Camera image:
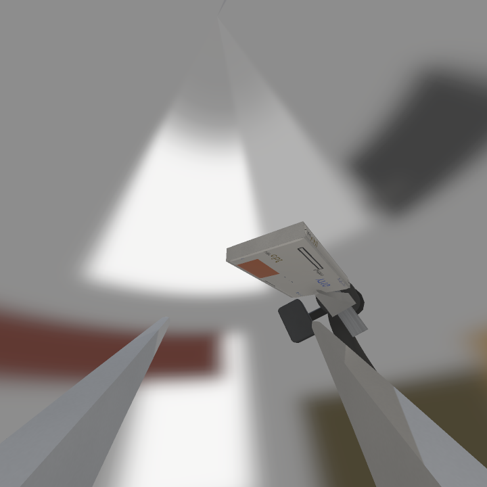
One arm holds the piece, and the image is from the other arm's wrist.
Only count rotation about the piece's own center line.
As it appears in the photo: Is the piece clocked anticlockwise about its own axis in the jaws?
No
